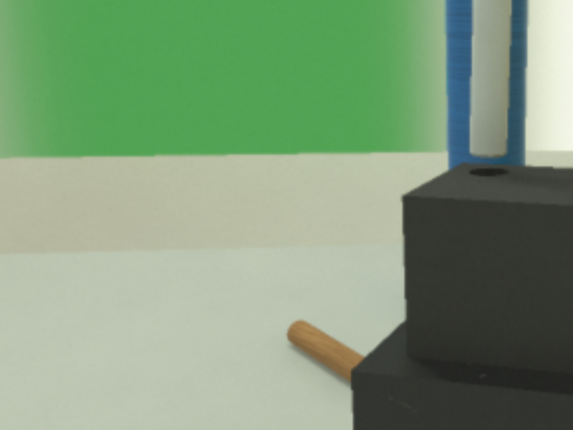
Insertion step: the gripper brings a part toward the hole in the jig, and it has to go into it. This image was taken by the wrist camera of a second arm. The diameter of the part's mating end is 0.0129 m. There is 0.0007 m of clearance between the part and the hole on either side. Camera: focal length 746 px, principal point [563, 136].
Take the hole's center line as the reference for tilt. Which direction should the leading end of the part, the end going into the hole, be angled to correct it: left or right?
right
